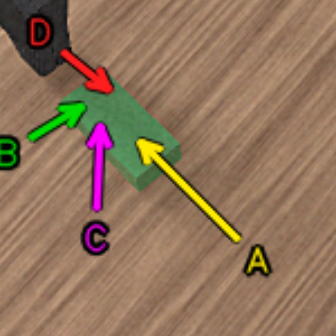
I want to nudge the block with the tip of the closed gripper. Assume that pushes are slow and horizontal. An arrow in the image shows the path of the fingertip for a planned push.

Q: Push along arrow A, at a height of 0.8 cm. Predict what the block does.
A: It slides along with almost no turn.
